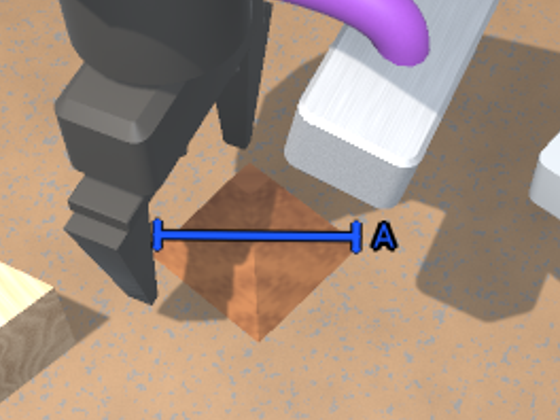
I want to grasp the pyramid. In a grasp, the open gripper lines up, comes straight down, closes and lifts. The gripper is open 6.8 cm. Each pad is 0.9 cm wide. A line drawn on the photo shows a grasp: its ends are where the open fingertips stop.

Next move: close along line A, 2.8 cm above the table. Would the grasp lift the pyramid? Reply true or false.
false
